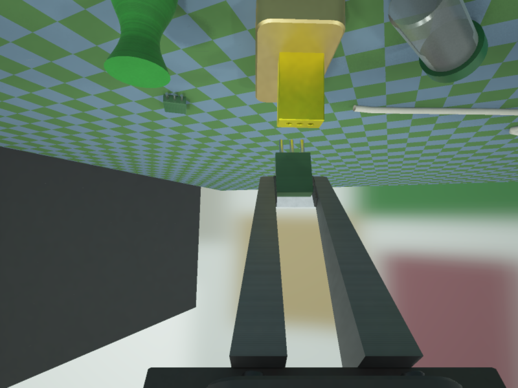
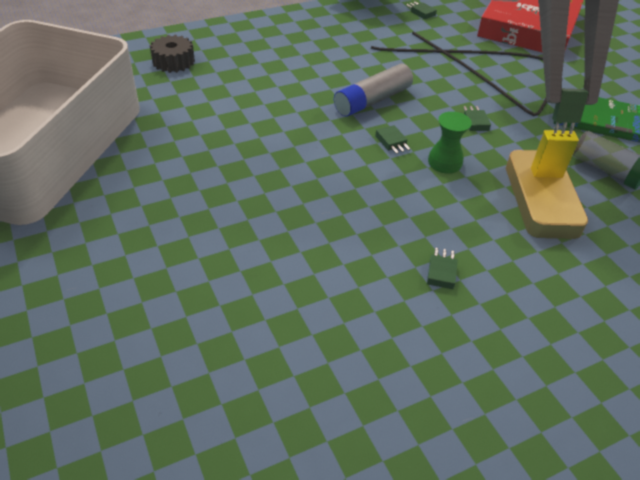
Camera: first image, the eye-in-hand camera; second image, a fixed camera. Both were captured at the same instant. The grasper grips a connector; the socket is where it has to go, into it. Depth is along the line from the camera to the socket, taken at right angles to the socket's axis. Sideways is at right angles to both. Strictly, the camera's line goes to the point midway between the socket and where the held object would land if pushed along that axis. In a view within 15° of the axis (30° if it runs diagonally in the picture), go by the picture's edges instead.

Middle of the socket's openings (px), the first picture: (299, 124)
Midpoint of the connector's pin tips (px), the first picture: (291, 140)
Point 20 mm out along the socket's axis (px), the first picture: (299, 166)
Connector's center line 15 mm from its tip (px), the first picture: (292, 168)
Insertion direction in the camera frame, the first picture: [0.02, -1.00, 0.10]
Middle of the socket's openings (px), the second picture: (561, 135)
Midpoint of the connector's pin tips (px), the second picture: (562, 133)
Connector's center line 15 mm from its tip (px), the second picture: (568, 110)
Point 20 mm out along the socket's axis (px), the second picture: (571, 109)
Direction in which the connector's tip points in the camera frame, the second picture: [-0.06, 0.87, 0.49]
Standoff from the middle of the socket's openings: 6.0 mm
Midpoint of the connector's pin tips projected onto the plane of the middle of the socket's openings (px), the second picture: (559, 140)
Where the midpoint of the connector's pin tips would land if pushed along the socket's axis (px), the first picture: (291, 128)
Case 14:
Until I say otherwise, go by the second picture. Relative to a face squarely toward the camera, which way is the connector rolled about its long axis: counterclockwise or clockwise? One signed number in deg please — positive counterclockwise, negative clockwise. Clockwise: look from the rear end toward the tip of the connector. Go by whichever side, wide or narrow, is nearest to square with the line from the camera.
25.3
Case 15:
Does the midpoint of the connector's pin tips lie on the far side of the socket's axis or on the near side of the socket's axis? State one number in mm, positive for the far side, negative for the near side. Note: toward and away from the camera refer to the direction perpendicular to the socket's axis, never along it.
-7.1
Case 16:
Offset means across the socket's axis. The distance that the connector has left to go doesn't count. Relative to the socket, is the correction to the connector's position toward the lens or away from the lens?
Away from the lens
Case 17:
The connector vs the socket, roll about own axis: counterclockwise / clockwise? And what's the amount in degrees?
Counterclockwise, 0.8°
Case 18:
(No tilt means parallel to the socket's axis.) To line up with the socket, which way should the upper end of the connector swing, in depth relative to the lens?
Toward the lens
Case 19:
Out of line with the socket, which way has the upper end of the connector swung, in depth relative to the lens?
Away from the lens
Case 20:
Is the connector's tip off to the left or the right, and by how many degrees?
The right, 6.6°
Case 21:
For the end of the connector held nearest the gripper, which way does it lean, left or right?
left
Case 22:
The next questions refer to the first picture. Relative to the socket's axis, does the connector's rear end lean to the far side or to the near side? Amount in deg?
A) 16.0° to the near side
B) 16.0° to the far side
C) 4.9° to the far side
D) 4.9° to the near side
A
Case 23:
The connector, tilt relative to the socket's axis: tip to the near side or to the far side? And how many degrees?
Far side, 16.0°
